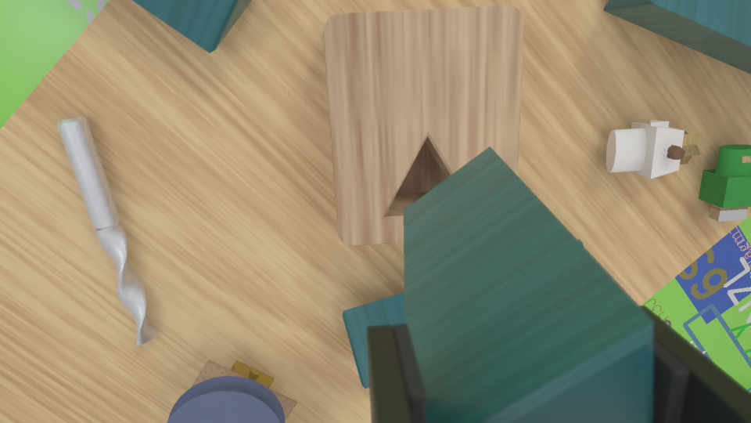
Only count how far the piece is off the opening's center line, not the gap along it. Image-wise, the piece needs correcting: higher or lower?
Lower
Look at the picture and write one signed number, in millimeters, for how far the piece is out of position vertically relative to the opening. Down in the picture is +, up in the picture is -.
-4 mm
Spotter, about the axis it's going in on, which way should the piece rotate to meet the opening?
Counterclockwise
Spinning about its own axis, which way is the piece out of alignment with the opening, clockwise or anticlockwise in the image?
It's out clockwise.
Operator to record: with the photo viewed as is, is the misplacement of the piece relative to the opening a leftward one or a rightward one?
Rightward
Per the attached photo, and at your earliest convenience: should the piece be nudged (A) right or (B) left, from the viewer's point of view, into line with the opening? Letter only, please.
B
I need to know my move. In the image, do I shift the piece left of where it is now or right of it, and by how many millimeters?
Left of it, 6 mm
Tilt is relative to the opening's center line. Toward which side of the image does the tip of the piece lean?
Right
